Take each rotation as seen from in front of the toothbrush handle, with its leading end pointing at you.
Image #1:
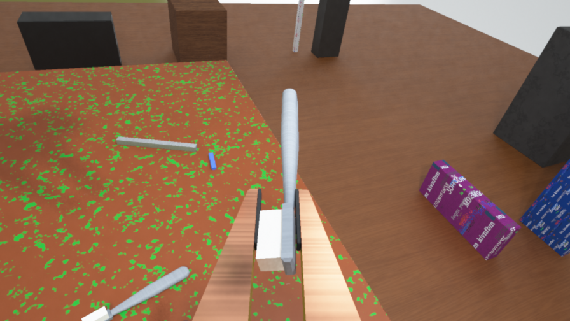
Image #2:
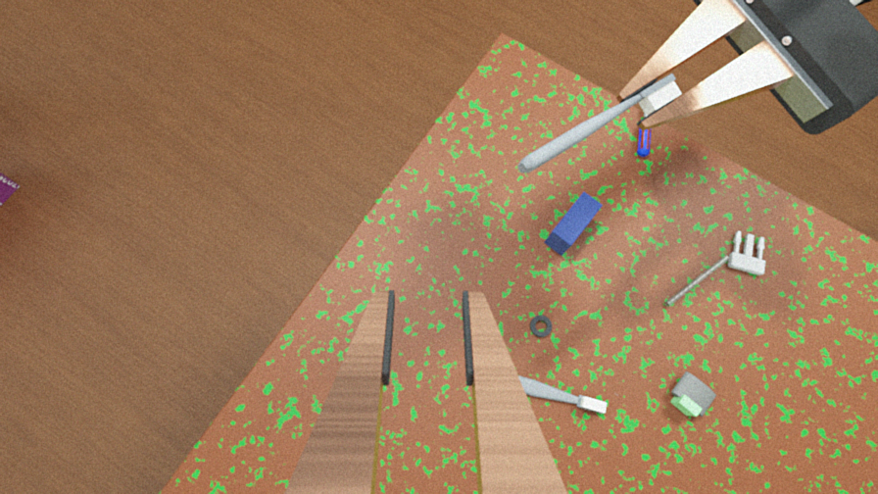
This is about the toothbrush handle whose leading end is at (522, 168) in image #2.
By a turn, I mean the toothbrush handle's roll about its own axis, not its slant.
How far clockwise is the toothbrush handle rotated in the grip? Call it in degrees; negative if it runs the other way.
9
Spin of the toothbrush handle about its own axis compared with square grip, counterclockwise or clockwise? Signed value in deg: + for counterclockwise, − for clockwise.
-9
